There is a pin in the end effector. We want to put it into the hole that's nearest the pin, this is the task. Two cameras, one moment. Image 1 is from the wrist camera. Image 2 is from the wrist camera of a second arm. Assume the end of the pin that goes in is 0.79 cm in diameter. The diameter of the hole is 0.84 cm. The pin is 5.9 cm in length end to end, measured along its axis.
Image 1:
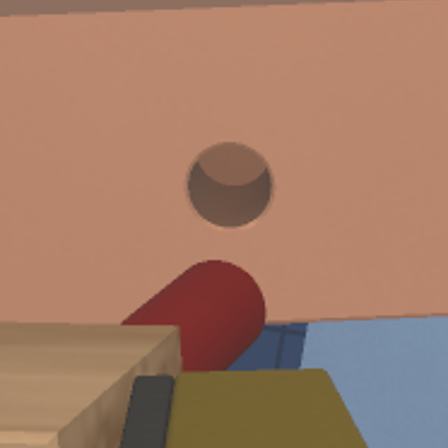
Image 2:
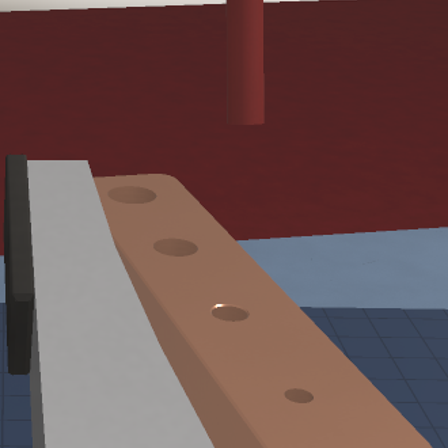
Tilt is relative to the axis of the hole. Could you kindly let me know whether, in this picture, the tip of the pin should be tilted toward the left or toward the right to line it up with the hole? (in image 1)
The tip should be tilted toward the left.
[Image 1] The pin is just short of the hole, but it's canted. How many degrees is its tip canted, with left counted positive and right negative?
-14°
